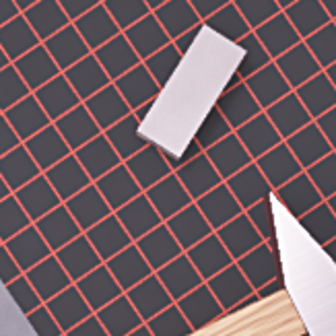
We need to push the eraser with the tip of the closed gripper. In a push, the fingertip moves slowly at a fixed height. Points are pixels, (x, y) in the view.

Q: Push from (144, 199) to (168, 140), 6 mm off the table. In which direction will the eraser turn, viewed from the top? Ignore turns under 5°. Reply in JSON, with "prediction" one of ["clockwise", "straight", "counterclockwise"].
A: {"prediction": "straight"}

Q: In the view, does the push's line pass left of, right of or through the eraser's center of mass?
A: Through it

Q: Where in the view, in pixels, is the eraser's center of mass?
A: (190, 93)

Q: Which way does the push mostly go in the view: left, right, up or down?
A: up
